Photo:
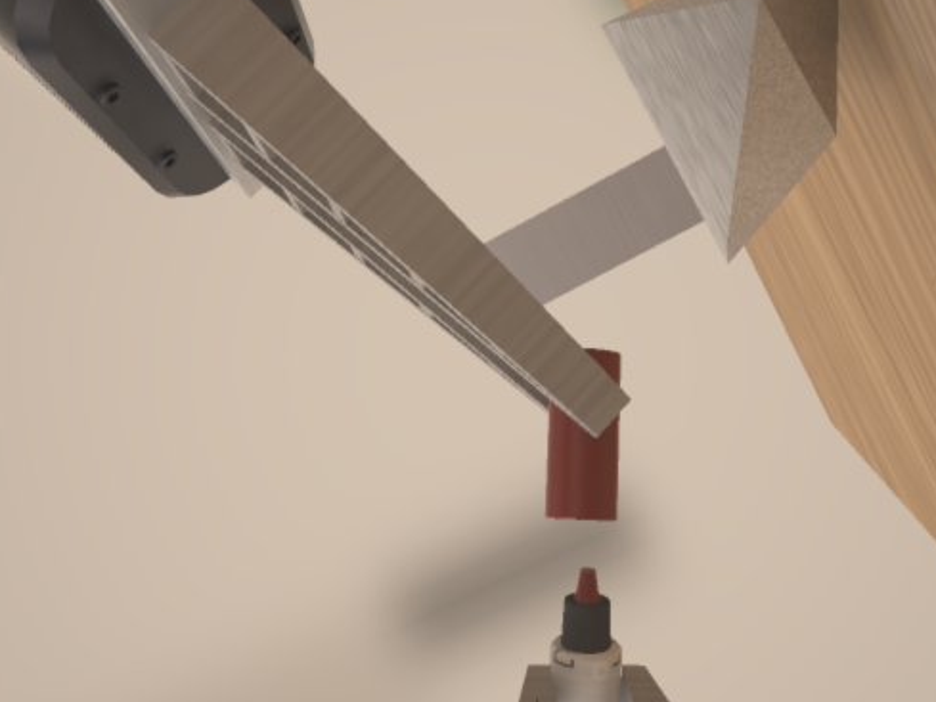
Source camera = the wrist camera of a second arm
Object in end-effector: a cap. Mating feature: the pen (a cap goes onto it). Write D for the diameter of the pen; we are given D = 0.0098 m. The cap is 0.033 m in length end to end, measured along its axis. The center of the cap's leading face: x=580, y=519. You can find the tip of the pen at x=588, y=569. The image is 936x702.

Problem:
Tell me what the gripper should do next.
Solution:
Tilt the cap's tail end 15° toward the camera, pivoting on its leading end. Shift the cap 1.6 mm right and 2.3 mm toward the camera. Then guide it straight on.
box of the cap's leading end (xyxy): [544, 518, 617, 521]
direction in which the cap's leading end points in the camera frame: [-0.05, 0.99, -0.16]
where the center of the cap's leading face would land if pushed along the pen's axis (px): x=579, y=565
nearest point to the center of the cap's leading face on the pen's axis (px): x=589, y=523
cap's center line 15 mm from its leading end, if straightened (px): x=583, y=443
